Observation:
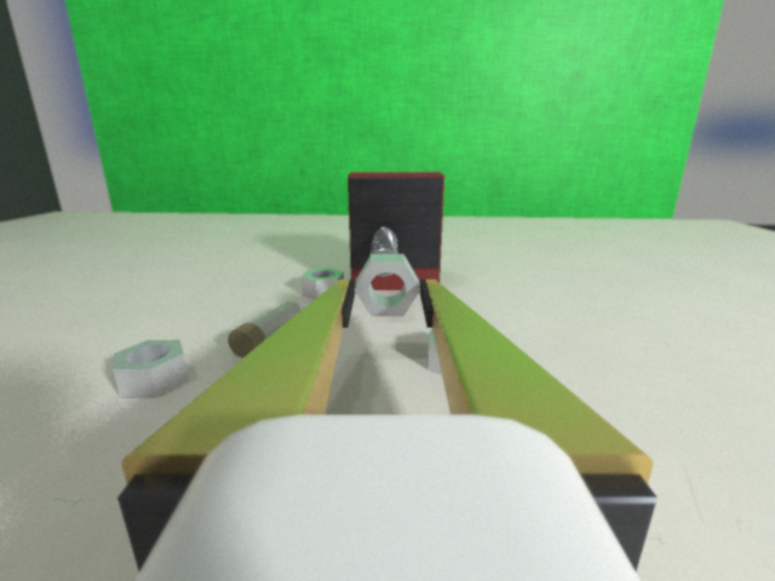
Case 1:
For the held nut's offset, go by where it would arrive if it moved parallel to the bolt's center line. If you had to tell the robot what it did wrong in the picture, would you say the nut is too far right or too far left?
I'd say it's too far right.
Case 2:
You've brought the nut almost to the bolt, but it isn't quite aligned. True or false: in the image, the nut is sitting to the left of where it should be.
False
